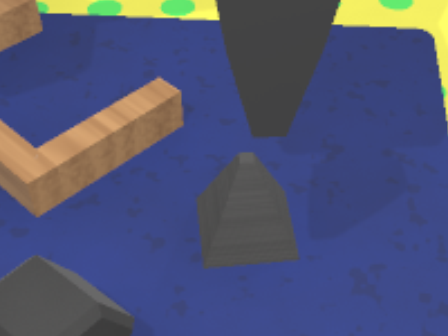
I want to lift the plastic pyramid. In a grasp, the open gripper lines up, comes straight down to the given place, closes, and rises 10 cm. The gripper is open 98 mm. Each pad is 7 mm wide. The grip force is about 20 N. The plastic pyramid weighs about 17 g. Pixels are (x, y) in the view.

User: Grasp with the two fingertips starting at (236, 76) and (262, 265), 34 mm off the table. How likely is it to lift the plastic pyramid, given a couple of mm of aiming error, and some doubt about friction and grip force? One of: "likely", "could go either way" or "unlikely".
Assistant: likely
